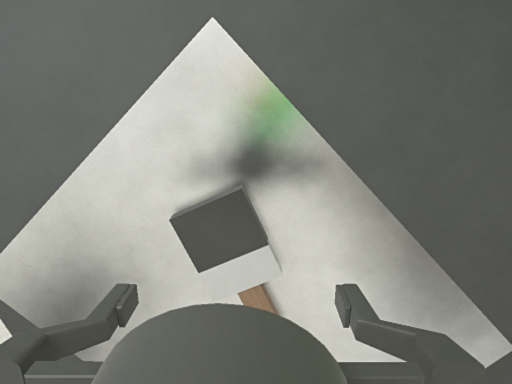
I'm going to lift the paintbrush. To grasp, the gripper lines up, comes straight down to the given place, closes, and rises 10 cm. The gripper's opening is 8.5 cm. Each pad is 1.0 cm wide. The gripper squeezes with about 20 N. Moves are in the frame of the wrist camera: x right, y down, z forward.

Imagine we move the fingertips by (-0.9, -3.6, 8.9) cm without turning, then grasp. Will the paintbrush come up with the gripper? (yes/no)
no
